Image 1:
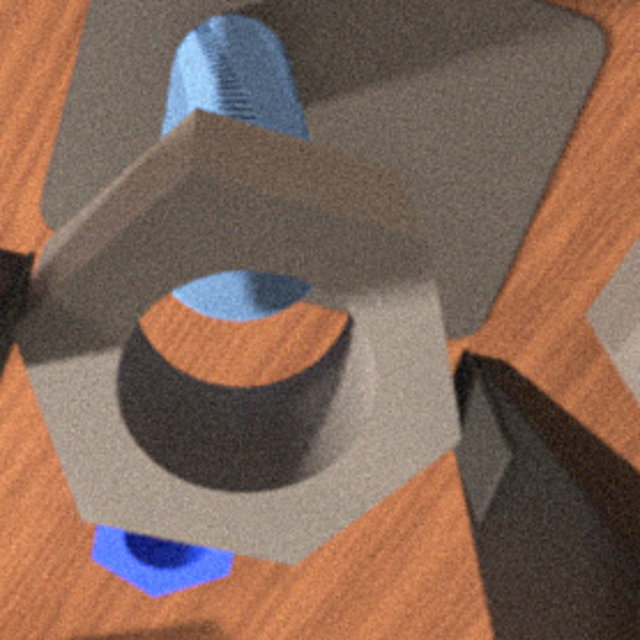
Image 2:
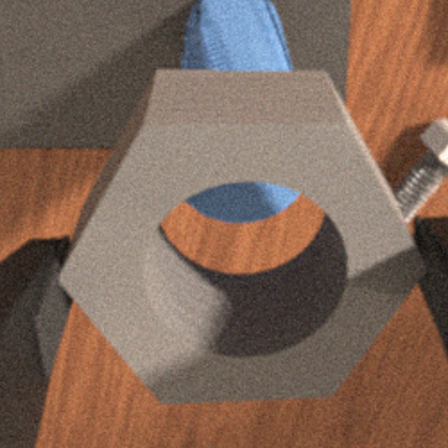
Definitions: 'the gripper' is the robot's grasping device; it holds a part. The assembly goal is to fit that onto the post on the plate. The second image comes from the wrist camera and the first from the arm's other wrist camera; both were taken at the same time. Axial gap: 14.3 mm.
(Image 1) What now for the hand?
It's lined up and straight, so slide it straight on.
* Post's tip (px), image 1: (241, 242)
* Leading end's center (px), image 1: (244, 293)
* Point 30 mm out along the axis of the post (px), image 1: (247, 362)
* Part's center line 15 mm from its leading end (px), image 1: (246, 359)
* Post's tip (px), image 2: (240, 161)
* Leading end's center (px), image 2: (242, 200)
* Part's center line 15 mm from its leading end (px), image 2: (245, 252)
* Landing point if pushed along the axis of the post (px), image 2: (240, 160)
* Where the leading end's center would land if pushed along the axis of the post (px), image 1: (241, 242)
